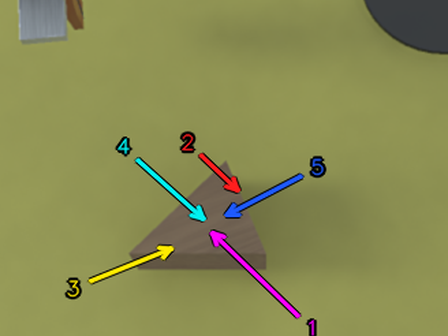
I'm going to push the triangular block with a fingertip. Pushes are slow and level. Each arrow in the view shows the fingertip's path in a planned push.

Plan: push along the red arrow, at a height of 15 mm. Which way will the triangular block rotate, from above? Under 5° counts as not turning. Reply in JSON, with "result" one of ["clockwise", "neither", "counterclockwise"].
{"result": "clockwise"}
